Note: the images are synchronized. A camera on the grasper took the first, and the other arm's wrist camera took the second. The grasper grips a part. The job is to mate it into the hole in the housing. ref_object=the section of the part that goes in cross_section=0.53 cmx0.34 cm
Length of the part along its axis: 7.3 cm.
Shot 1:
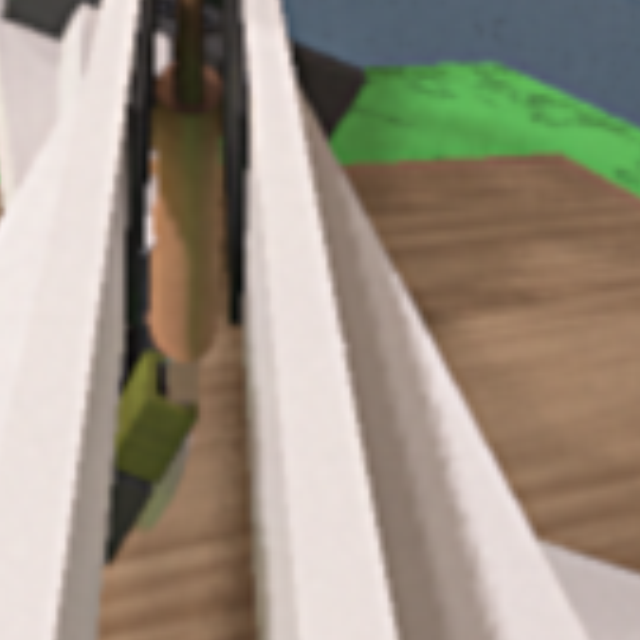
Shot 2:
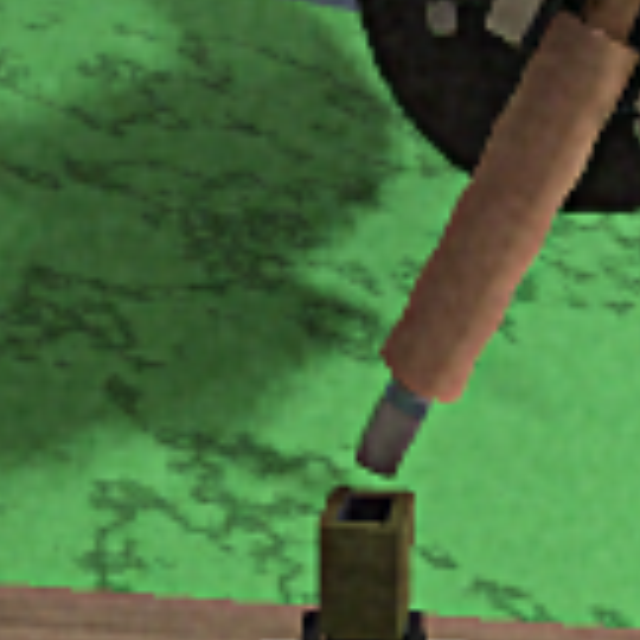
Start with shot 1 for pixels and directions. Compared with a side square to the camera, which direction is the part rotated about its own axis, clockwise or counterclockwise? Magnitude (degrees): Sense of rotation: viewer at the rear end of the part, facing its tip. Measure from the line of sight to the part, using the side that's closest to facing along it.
Can't tell exactly from this view: somewhere between 16.0° clockwise and 26.0° counterclockwise. A closer look or another angle would help.
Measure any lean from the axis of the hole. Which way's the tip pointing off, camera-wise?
Away from the camera.
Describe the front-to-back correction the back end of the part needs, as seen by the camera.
Leaning away from the camera
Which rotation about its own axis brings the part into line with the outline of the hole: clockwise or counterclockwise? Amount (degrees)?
Hard to tell from this view: probably between 22.0° clockwise and 16.0° counterclockwise. I'd look again from closer, or from another side.
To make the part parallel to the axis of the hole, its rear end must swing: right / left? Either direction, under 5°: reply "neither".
right
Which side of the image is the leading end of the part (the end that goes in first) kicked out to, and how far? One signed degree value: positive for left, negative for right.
-23.7°
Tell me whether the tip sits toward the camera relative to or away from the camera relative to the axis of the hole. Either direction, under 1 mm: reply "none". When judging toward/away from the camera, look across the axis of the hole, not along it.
toward
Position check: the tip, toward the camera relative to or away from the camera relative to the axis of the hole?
toward
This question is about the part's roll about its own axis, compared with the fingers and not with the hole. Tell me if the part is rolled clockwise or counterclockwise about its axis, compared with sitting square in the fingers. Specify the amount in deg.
Unclear from this view: probably between 29.0° clockwise and 10.0° counterclockwise. I'd look again from closer, or from another side.
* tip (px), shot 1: (182, 386)
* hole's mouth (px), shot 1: (172, 383)
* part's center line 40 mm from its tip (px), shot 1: (189, 66)
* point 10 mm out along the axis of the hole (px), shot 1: (212, 316)
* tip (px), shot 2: (373, 461)
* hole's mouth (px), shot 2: (366, 507)
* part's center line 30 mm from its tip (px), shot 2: (548, 127)
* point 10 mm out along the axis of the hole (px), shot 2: (366, 389)
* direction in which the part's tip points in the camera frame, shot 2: [-0.44, 0.82, 0.36]
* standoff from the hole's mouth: 2.7 mm
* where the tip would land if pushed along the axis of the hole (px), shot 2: (373, 491)
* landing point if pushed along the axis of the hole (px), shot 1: (171, 404)
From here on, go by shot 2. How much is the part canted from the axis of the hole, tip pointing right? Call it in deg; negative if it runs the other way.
-26.1
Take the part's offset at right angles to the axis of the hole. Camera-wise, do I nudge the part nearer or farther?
nearer
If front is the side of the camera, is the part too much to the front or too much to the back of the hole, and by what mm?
Too much to the back, 3.8 mm.
